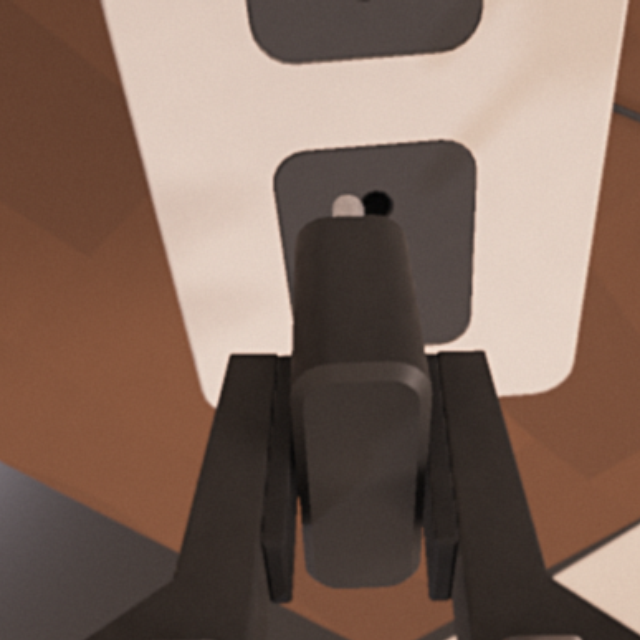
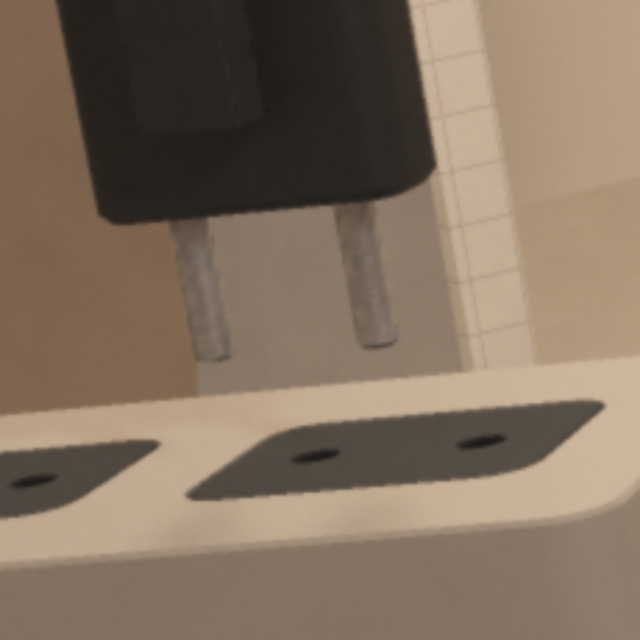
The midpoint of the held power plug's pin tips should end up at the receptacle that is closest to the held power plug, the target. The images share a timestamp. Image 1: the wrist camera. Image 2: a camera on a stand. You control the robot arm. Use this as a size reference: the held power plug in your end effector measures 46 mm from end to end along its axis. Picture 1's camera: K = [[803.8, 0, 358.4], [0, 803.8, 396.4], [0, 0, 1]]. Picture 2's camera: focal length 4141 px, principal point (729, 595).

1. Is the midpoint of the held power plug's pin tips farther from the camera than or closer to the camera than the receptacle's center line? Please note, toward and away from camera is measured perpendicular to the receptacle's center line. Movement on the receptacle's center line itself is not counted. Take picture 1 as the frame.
closer
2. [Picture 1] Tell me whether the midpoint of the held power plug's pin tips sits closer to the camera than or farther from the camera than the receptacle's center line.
closer
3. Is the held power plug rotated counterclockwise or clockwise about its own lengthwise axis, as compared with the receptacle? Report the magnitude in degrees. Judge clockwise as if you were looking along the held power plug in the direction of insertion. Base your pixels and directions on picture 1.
3° clockwise
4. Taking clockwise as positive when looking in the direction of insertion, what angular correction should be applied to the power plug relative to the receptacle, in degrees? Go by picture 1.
-3°
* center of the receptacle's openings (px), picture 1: (379, 257)
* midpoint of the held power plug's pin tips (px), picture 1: (348, 264)
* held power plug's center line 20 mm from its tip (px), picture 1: (353, 347)
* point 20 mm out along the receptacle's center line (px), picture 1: (387, 329)
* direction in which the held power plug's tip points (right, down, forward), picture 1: [-0.04, -0.67, 0.74]
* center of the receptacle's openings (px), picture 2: (397, 449)
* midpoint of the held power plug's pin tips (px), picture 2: (297, 352)
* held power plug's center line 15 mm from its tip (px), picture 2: (270, 212)
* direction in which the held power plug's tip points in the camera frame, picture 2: [0.15, 0.95, 0.26]
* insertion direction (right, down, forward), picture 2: [0.15, 0.95, 0.26]
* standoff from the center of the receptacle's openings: 12.5 mm
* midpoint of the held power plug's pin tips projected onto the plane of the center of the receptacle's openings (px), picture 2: (318, 467)
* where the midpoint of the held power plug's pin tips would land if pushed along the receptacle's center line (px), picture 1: (345, 222)
